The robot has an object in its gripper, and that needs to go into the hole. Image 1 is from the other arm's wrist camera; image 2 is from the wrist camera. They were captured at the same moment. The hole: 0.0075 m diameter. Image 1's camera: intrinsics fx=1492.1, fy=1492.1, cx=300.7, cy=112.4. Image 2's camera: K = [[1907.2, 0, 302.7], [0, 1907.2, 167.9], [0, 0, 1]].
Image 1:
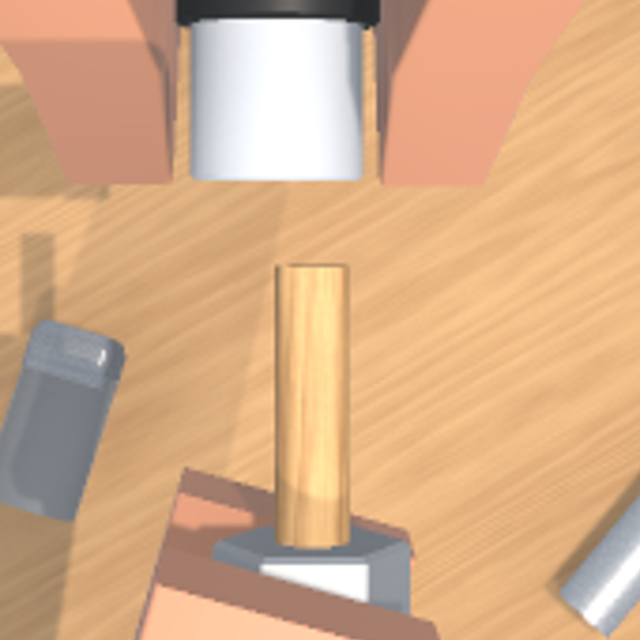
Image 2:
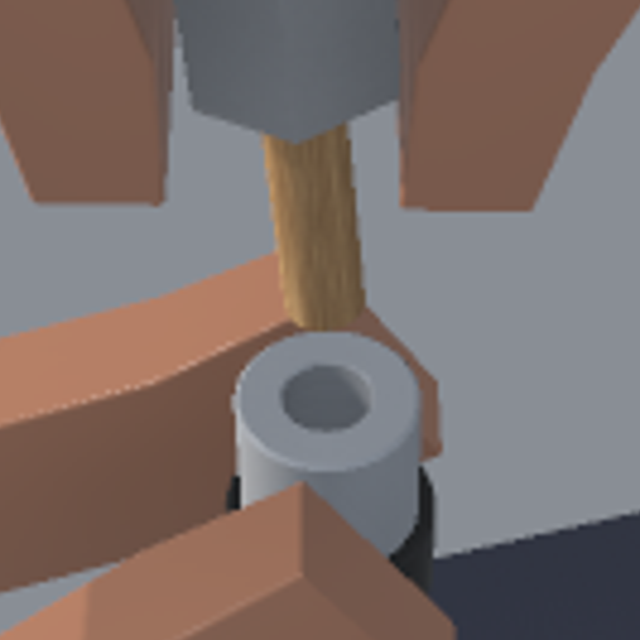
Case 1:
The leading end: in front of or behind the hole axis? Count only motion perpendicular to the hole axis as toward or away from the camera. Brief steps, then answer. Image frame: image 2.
Image 2: leading end at (325,301), hole at (327,395)
Image 1: leading end at (312,266), hole at (276,179)
Let g be the gap along the axis, d the offset away from image 2's camera, and s the offset to the right in image 2
s ≈ 0.0 mm
In image 2 it looks 7.7 mm out along the axis: 0.67 g + 0.75 d = 7.7
In image 1 it looks 7.9 mm out along the axis: 1.0 g - 0.02 s = 7.9
Solving: g = 7.9 mm, d = 3.2 mm
=> behind

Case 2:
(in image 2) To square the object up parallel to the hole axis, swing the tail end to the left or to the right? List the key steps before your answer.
Leading end at (325,301)
20 mm back along its center line: (303,117)
If it were straight, that would be at (320,116)
The difference has a component of 16.7 px to the left
At about 13.15 px/mm, that's 16.7 / 13.15 = 1.3 mm
Its tail end leans asin(1.3 / 20) = 4° that way, so its leading end points to the right
=> right

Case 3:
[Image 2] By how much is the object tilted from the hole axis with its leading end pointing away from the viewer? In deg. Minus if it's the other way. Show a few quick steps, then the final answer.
Leading end at (325,301)
20 mm back along its center line: (303,117)
If it were straight, that would be at (320,116)
The difference has a component of 0.5 px away from the viewer
At about 8.45 px/mm, that's 0.5 / 8.45 = 0.1 mm
Its tail end leans asin(0.1 / 20) = 0° that way
=> 0
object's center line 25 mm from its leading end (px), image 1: (311,546)
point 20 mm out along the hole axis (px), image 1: (274,399)
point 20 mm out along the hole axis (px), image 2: (322,222)
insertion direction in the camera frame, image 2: [0.03, 0.75, 0.66]
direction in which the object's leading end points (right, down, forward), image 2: [0.09, 0.75, 0.66]
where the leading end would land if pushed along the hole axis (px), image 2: (326,366)
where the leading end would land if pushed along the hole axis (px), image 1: (312,179)
